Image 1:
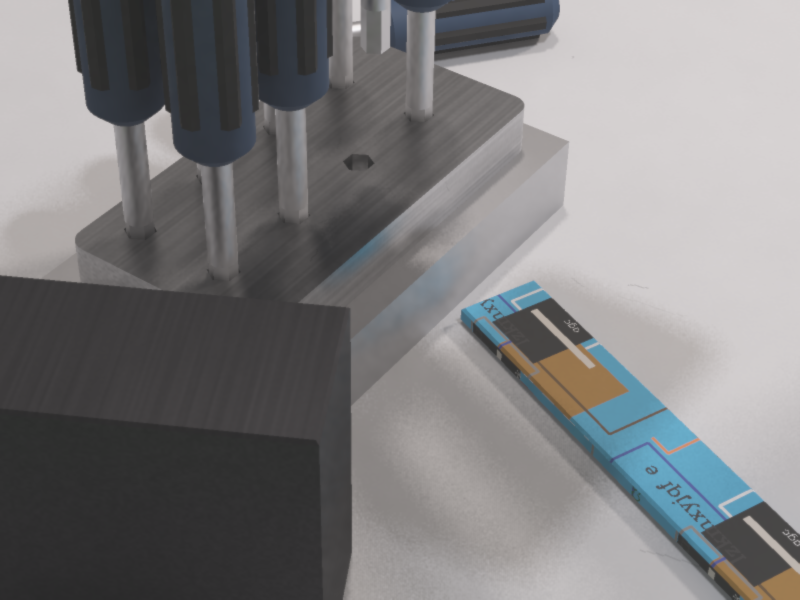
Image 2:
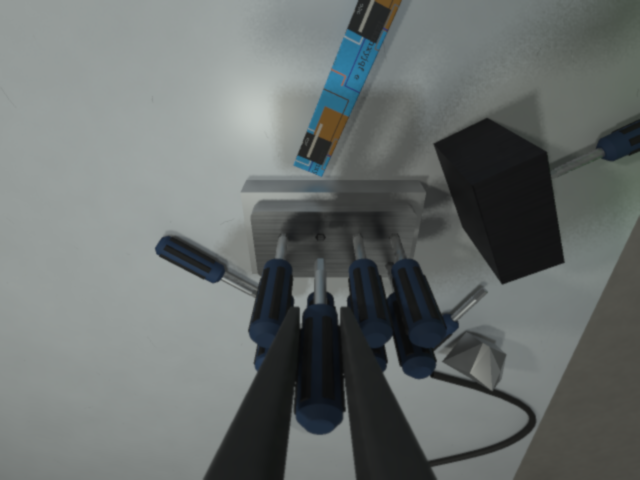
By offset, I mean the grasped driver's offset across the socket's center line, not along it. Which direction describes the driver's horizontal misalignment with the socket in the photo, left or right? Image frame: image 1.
Right
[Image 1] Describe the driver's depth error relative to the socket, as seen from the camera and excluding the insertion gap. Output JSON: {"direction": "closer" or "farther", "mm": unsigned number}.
{"direction": "closer", "mm": 2}
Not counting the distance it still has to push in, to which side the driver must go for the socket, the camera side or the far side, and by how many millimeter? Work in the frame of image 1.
To the far side, 2 mm.
